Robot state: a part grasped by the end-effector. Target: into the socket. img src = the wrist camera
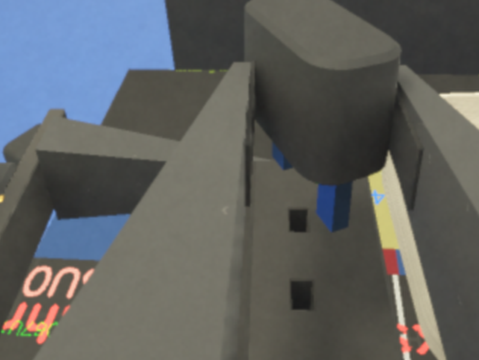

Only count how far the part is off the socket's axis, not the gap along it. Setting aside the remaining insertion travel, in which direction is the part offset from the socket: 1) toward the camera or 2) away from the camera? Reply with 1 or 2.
1

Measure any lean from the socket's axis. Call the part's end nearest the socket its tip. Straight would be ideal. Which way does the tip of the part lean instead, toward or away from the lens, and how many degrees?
Toward the lens, 8°

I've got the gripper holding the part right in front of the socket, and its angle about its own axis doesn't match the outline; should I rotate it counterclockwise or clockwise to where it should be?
Rotate it 25° clockwise.

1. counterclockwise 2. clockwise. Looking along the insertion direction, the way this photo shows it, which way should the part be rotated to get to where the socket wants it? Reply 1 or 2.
2

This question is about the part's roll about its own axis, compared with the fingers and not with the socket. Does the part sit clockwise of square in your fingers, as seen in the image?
No
